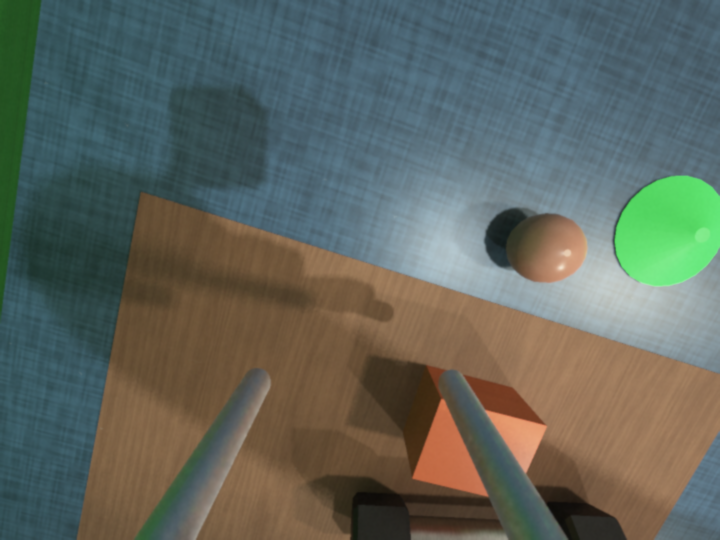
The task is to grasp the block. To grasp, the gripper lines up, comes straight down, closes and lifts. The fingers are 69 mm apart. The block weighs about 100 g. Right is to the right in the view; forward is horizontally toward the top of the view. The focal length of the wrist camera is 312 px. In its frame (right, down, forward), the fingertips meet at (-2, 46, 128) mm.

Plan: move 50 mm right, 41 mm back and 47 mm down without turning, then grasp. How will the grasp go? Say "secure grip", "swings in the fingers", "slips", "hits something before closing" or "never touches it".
hits something before closing
